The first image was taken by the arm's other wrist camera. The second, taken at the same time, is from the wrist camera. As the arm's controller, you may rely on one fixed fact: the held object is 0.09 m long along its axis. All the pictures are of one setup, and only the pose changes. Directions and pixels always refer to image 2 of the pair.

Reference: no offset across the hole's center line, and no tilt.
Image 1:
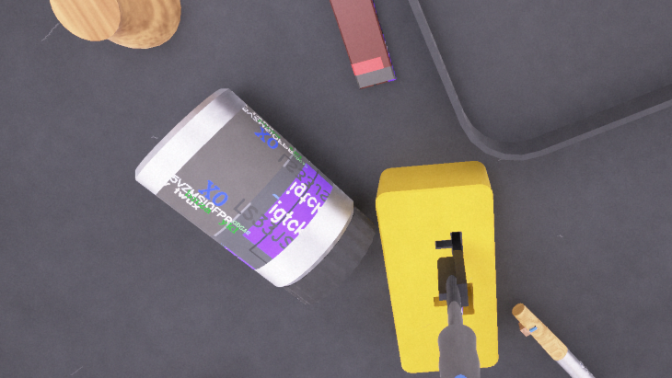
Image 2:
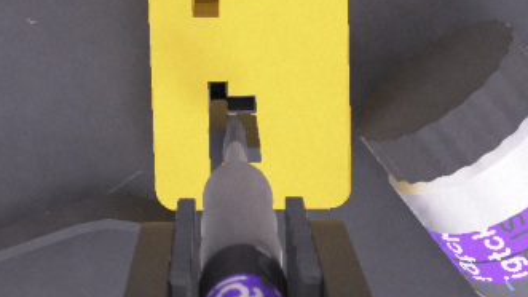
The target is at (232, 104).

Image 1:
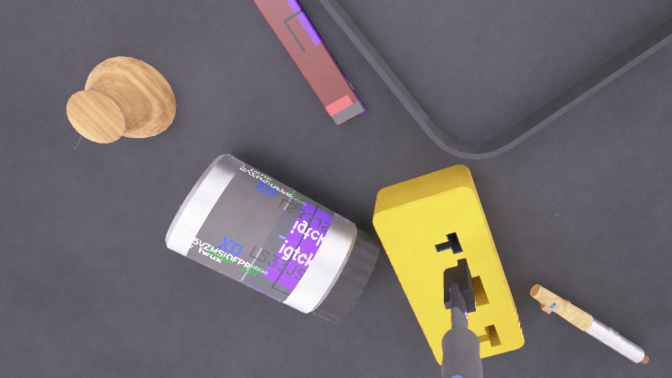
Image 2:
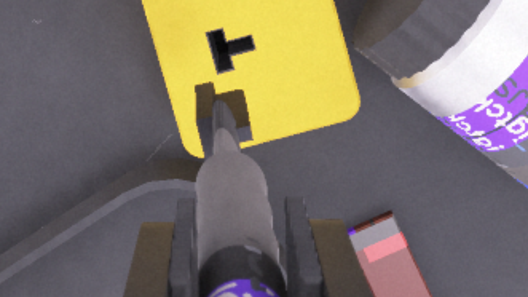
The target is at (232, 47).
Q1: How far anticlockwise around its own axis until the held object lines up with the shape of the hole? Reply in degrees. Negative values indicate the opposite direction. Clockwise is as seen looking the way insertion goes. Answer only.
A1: 2

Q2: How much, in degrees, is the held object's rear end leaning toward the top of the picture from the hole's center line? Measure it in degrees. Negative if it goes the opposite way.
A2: -4

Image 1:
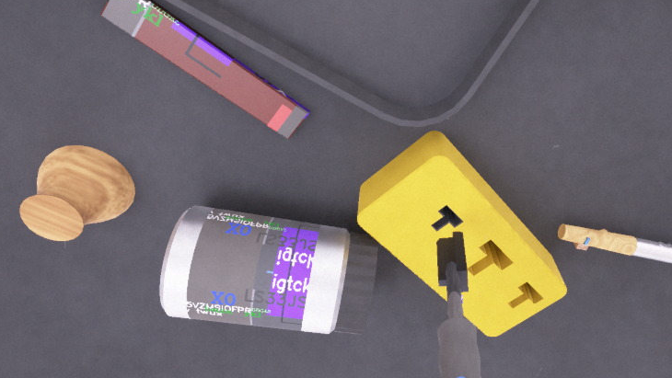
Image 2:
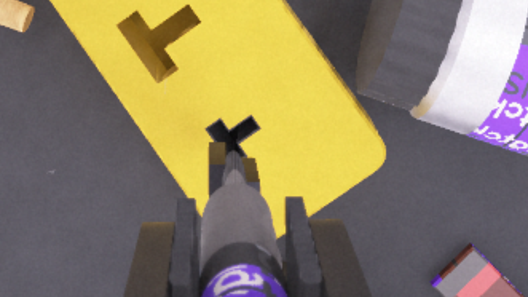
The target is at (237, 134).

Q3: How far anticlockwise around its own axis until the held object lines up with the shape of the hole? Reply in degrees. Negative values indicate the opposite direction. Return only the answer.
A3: 34

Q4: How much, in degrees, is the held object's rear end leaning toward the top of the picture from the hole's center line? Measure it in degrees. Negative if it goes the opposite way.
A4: 3

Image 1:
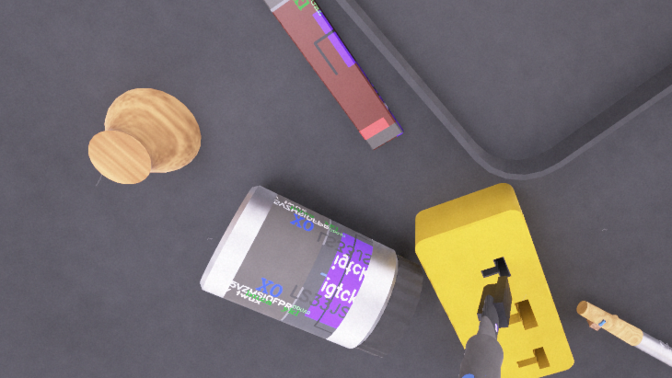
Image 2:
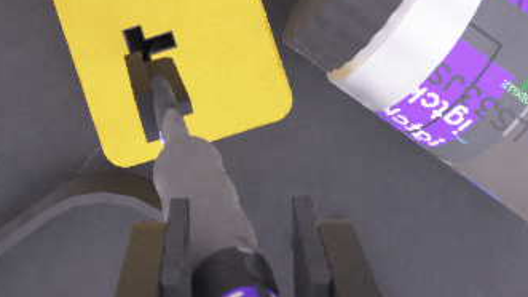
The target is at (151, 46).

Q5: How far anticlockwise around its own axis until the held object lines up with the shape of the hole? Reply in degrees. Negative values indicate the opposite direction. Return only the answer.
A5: 6

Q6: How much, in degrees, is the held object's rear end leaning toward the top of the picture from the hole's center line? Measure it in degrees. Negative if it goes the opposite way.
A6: -12

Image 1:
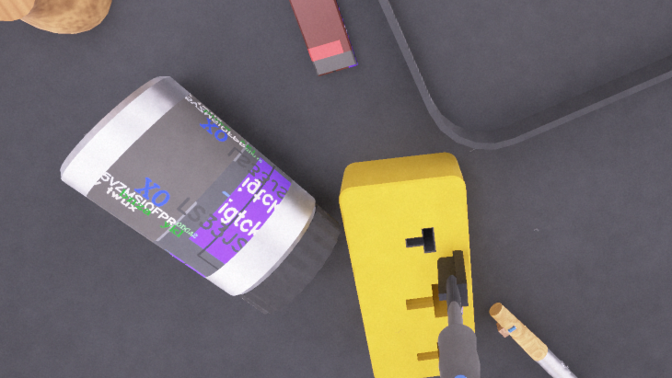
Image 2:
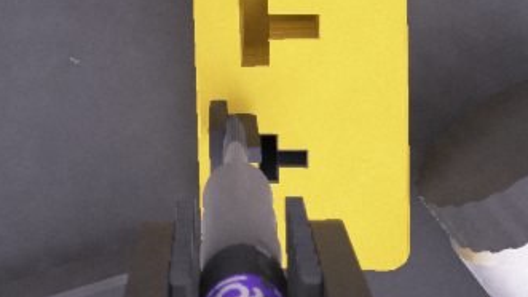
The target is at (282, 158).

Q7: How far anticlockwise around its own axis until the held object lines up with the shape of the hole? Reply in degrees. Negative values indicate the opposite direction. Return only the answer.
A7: 0

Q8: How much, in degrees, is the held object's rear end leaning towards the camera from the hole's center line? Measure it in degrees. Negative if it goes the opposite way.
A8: 1
